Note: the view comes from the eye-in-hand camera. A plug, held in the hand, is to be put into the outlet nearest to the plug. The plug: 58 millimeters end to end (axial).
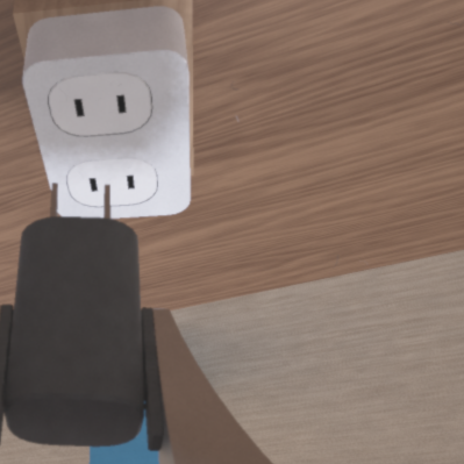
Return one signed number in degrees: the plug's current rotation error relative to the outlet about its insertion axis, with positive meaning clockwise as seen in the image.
9
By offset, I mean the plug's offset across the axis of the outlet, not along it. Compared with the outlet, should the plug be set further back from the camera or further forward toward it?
Further back
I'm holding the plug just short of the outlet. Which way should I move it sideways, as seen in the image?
Right.
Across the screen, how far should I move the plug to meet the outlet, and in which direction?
4.6 mm to the right
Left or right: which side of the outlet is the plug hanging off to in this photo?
left
